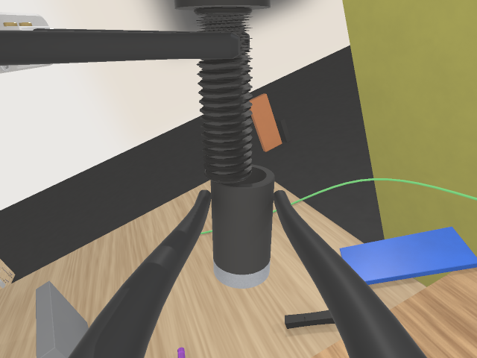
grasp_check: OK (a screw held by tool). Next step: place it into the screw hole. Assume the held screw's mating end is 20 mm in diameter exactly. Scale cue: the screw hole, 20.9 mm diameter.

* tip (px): (228, 173)
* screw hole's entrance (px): (242, 174)
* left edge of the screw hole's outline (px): (218, 174)
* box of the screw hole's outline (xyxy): [218, 166, 266, 184]
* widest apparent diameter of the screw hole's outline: 48 px
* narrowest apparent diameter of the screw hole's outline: 18 px
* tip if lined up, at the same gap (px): (242, 168)
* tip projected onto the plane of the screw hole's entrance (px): (228, 179)
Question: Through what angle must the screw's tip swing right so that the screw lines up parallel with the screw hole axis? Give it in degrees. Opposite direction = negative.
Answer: -1
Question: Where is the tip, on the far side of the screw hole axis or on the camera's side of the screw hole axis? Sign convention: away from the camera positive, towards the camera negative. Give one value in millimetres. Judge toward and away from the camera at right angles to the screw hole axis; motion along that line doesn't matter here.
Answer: -5.9
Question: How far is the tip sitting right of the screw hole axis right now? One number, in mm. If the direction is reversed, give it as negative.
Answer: -6.1
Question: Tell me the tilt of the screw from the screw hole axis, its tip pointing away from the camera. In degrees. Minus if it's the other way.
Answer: 4
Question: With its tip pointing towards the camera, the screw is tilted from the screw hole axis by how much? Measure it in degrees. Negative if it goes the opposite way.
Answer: -4
